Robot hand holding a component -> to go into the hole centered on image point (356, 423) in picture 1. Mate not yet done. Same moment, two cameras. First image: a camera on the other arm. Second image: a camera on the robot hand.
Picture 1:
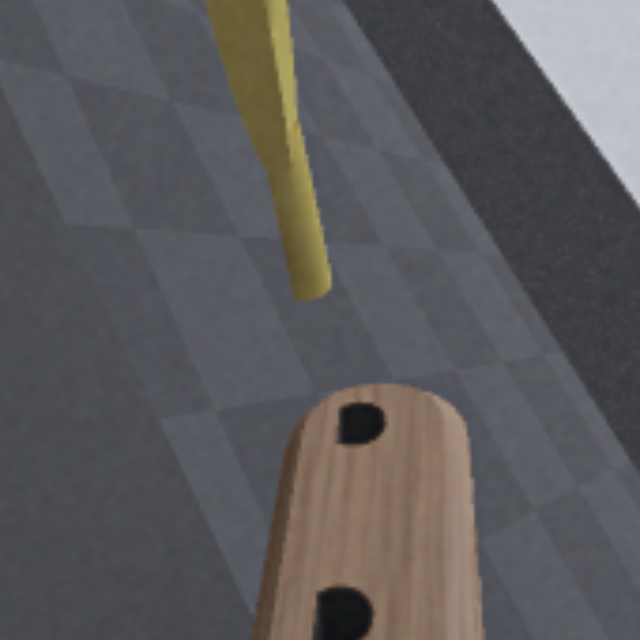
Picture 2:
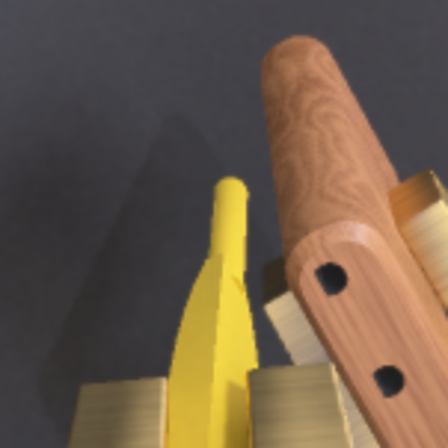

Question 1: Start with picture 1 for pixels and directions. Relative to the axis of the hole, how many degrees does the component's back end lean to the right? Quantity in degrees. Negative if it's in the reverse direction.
-5
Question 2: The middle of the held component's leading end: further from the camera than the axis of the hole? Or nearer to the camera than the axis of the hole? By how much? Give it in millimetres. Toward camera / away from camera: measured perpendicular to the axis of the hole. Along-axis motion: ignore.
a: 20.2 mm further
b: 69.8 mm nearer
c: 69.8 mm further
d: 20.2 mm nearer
a
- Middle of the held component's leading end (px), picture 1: (309, 287)
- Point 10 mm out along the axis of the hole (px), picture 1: (346, 325)
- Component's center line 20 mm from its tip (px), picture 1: (272, 114)
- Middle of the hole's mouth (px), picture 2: (330, 279)
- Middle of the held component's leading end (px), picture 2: (230, 192)
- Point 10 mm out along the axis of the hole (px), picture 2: (340, 332)
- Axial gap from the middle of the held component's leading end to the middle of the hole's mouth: 0.3 mm
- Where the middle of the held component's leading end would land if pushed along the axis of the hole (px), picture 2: (230, 191)
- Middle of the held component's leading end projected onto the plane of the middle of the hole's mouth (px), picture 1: (310, 289)
